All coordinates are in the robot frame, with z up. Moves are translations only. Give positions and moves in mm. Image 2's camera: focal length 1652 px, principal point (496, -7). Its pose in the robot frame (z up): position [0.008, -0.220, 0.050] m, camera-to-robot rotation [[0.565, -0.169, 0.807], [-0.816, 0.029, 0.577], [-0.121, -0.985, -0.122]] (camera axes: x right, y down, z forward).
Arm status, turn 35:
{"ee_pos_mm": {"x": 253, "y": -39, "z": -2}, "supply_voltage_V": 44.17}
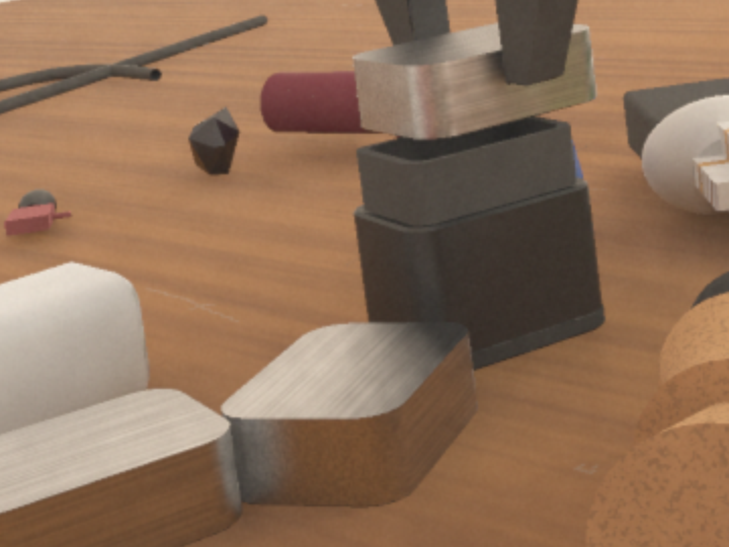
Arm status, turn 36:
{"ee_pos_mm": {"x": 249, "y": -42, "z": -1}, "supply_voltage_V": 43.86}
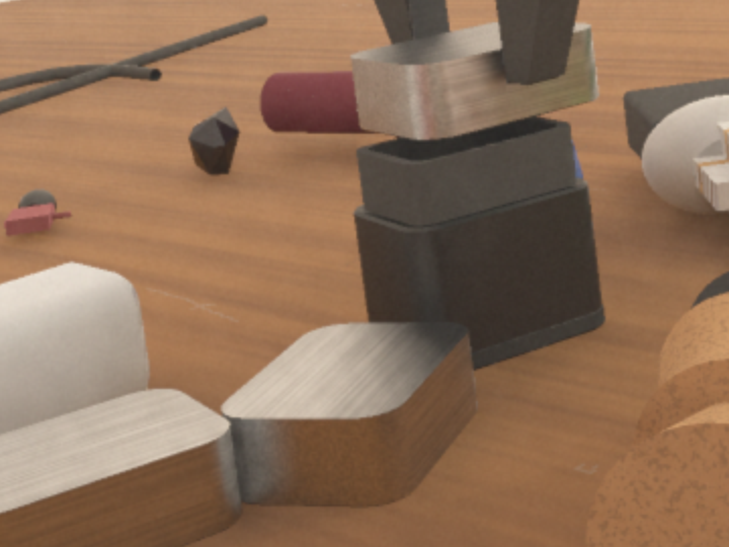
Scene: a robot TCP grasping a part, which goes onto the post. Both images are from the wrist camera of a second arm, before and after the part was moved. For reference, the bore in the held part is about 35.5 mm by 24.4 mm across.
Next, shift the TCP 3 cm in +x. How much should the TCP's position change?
{"x": 30, "y": 0, "z": 0}
